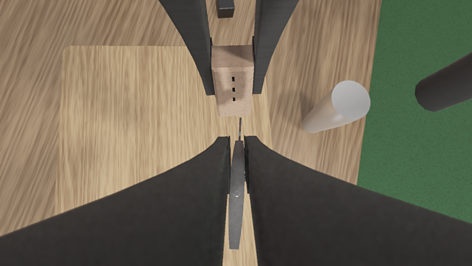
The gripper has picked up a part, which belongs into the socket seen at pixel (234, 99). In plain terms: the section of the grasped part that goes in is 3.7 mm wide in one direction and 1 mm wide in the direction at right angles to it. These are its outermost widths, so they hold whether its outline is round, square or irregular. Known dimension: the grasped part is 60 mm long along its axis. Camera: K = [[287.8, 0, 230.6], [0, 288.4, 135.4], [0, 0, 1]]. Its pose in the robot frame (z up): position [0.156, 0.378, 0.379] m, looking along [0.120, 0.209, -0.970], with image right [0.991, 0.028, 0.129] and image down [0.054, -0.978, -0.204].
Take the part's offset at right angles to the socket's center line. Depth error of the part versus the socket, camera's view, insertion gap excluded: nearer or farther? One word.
nearer
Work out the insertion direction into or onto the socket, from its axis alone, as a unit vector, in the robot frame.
[-0.01, 0.97, -0.24]
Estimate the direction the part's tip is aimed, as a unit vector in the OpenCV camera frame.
[0.06, -0.90, 0.42]
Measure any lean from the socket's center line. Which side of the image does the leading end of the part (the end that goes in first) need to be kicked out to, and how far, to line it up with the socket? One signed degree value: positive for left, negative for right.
4.0°
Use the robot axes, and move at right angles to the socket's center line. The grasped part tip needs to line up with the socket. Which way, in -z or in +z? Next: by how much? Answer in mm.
-z, 18.2 mm
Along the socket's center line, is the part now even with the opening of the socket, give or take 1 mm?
No
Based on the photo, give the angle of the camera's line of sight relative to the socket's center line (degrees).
57.2 degrees
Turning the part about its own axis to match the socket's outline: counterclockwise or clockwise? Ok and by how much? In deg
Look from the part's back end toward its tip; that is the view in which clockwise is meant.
Hard to tell from this view: probably between 35.0 degrees clockwise and 28.0 degrees counterclockwise. I'd look again from closer, or from another side.
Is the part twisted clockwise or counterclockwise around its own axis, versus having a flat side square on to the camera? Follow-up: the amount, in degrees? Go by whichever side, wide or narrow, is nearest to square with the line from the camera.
Hard to tell from this view: somewhere between 32.0 degrees clockwise and 31.0 degrees counterclockwise. A closer look or another angle would help.
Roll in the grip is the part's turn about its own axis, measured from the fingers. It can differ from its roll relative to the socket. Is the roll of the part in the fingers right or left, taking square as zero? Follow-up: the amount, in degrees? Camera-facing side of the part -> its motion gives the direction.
Unclear from this view: somewhere between 11.0 degrees left and 52.0 degrees right. A closer look or another angle would help.
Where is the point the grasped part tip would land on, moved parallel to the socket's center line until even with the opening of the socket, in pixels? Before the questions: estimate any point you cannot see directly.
(239, 80)
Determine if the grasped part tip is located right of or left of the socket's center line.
Right
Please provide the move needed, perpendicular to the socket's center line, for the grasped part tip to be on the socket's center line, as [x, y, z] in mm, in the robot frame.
[-0.2, -4.4, -18.2]
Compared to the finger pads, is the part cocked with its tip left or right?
Right
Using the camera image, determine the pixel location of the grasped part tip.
(240, 119)
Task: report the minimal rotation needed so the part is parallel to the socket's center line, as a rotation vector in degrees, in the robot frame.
[-1, 1, 4]
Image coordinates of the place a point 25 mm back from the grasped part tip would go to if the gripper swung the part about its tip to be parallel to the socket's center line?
(242, 166)
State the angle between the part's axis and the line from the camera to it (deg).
61.6 degrees
